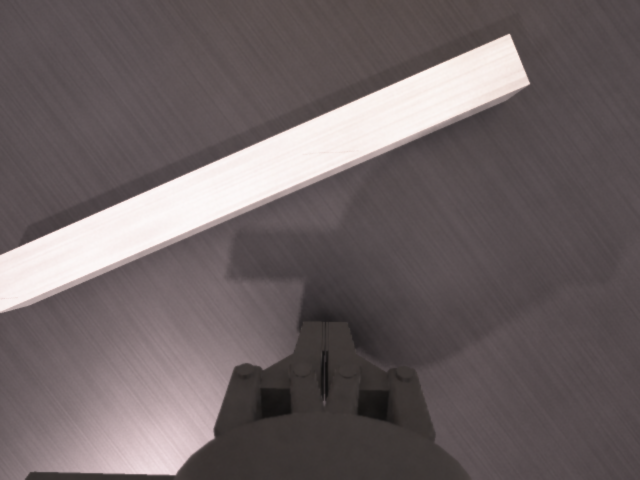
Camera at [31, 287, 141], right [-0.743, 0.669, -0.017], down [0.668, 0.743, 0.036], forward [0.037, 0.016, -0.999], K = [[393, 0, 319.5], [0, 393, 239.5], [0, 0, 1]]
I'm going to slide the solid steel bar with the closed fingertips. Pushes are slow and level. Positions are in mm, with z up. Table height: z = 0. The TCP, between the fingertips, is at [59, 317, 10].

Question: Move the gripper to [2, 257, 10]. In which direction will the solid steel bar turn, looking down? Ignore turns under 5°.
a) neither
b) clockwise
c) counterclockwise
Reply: c

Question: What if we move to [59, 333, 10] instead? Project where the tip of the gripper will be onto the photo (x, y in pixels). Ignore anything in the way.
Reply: [355, 380]

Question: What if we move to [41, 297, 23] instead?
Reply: [324, 273]

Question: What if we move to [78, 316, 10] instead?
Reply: [281, 382]

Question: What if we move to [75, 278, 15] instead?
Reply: [207, 294]

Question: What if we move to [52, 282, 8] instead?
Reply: [271, 254]
